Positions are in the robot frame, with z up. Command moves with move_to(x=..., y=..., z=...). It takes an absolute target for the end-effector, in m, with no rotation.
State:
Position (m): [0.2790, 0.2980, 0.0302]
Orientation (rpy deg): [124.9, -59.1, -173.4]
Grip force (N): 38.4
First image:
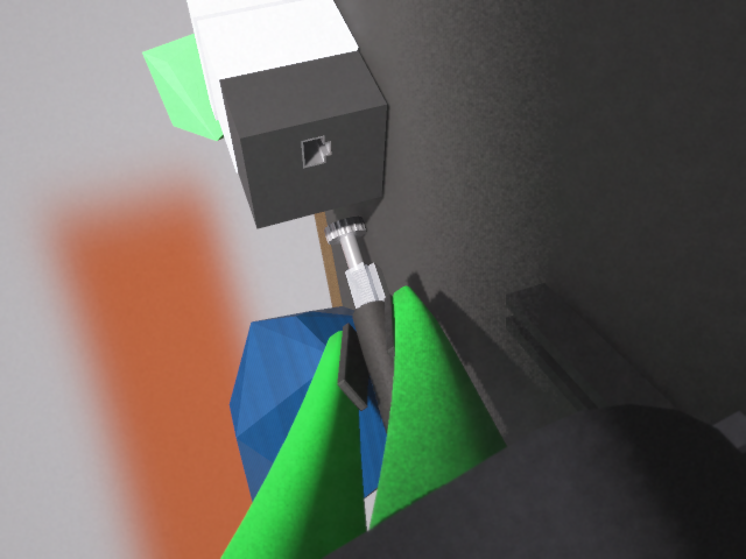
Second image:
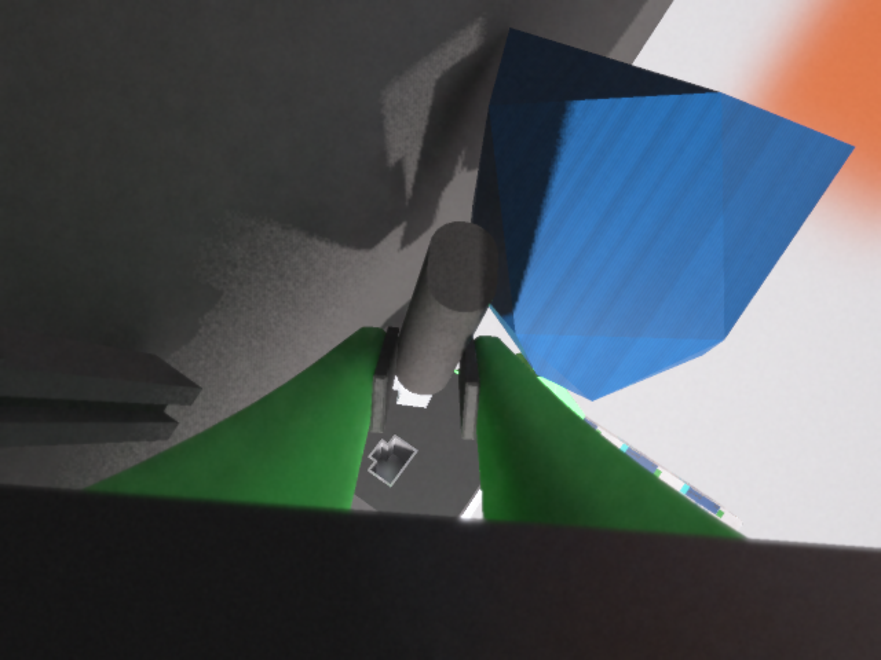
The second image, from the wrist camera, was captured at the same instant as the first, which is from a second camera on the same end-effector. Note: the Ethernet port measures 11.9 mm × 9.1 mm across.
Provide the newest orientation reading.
[124.9, -59.1, -173.4]
